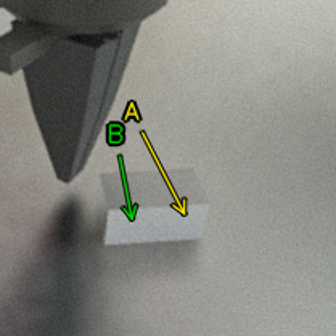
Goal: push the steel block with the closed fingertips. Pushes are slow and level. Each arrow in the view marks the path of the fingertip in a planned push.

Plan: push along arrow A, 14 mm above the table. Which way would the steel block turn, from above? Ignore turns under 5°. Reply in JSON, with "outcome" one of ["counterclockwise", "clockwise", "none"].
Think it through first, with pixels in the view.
The push goes from (142, 132) to (184, 213).
In the view, it goes mostly down.
The center of mass is at (149, 205). Projected to the push's height, it's at (150, 198).
The push's line passes right of the center of mass.
Pushing down, right of the center of mass, turns it clockwise.
Answer: {"outcome": "clockwise"}
